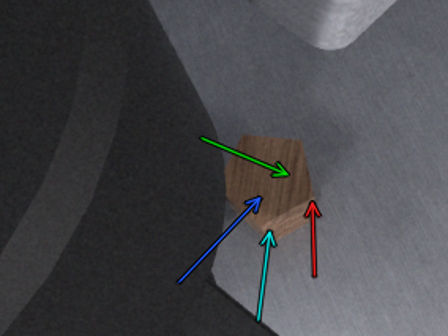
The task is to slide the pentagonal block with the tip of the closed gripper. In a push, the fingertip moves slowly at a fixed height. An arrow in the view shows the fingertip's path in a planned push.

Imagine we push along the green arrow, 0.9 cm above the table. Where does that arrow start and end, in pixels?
From [201, 138] to [286, 174]

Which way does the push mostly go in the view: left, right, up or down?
right

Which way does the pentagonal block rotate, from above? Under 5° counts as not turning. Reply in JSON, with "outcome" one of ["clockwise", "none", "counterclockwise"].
{"outcome": "clockwise"}
